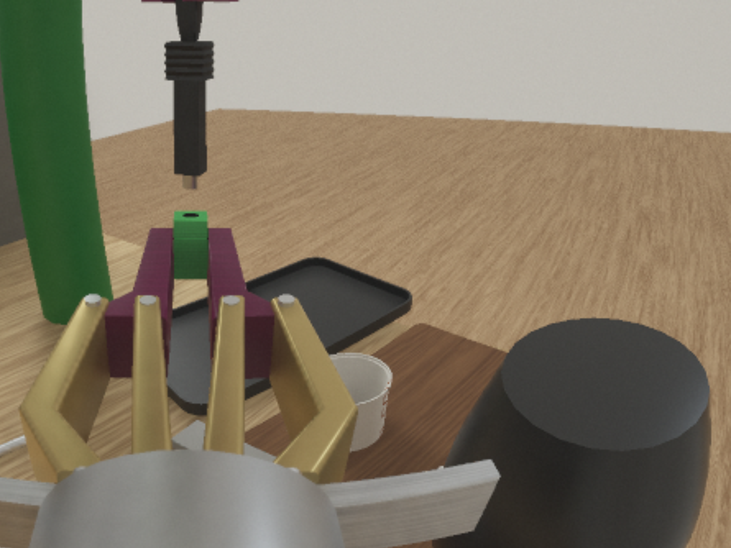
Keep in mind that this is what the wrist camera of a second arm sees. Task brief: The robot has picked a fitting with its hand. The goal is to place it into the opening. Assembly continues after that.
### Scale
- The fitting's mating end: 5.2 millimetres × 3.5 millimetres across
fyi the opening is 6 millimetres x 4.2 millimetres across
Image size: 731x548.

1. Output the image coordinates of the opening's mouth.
x=190, y=215
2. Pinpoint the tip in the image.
x=190, y=188
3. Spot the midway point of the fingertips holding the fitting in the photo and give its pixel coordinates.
x=190, y=1
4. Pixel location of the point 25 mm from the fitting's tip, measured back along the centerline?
x=190, y=118
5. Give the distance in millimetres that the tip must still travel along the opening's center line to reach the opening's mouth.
10.9 mm
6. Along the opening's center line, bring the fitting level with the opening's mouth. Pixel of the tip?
x=190, y=217
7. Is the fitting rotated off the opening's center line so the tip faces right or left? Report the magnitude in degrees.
0 degrees
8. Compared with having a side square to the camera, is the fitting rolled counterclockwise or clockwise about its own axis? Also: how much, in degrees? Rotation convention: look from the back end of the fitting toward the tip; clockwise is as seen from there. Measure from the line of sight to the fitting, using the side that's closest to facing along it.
Hard to tell from this view: probably between 45 degrees clockwise and 8 degrees counterclockwise. I'd look again from closer, or from another side.
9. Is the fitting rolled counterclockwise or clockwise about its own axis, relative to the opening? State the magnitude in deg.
Hard to tell from this view: somewhere between 29 degrees clockwise and 24 degrees counterclockwise. A closer look or another angle would help.
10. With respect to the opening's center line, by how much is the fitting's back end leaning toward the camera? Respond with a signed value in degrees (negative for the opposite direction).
0
